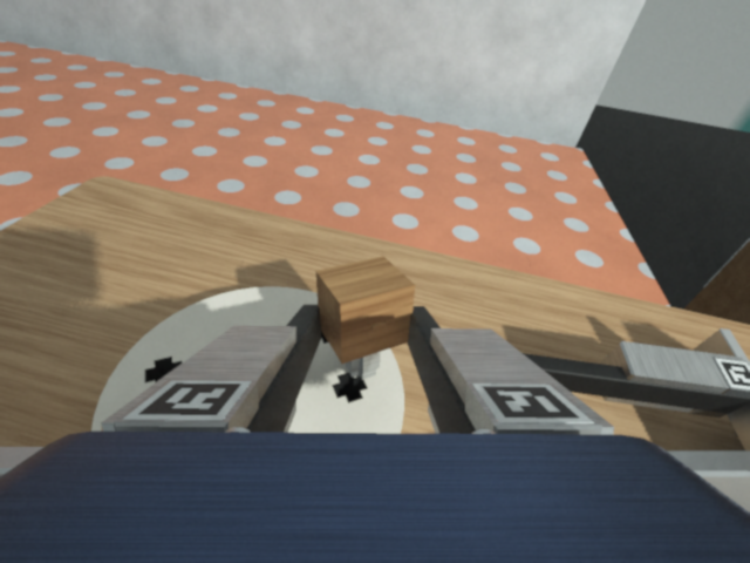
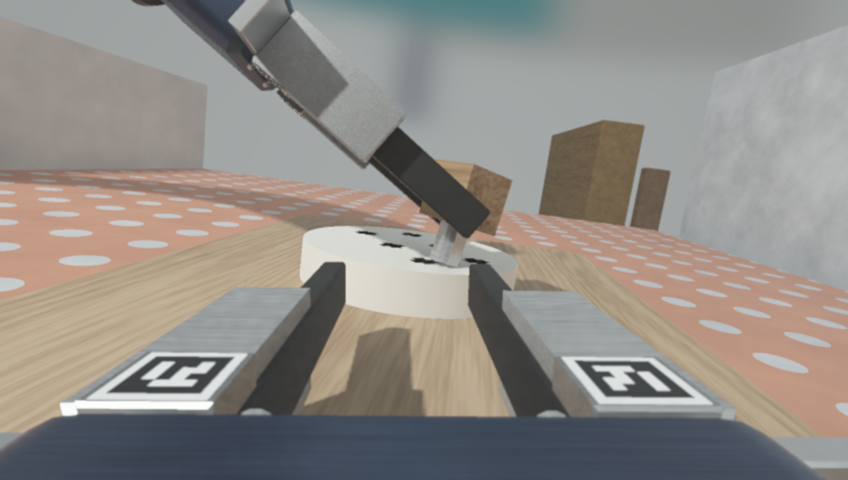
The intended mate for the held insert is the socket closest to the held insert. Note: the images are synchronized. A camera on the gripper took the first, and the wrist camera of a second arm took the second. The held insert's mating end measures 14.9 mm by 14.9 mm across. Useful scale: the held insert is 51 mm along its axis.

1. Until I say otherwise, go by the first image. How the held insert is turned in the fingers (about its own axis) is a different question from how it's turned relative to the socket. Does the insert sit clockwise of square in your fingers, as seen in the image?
No
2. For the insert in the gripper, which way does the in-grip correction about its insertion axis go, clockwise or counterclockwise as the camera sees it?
clockwise
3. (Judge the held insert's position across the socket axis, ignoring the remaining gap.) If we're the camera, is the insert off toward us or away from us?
away from us
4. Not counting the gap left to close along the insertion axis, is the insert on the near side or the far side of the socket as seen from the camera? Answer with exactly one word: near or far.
far
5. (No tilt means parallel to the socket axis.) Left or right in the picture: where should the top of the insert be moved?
Right
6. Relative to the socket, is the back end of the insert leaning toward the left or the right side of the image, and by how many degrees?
Toward the left side, 6 degrees
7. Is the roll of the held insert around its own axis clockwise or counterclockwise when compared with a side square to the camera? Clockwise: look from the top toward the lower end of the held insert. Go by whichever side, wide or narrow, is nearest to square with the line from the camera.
Counterclockwise
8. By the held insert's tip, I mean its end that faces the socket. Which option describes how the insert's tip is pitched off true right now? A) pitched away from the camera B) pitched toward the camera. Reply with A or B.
B
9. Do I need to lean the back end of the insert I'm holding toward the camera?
Yes.
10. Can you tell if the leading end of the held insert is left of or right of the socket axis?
Right
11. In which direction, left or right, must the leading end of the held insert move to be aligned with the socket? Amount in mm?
Left, 4.7 mm
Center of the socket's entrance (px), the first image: [349, 386]
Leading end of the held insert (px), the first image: [362, 367]
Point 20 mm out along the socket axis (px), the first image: [353, 361]
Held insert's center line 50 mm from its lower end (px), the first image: [364, 280]
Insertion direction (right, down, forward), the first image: [-0.12, 0.73, 0.67]
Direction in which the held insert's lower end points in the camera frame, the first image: [-0.03, 0.85, 0.53]
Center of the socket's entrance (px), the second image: [423, 261]
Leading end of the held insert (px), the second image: [443, 262]
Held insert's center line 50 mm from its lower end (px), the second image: [472, 171]
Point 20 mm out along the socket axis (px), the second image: [428, 224]
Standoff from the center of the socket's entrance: 1.6 mm
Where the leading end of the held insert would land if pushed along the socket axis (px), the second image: [443, 265]
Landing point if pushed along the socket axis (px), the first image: [362, 369]
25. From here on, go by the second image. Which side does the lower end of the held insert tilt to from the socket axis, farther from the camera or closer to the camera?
Closer
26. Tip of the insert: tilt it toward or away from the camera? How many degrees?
Away, 7°
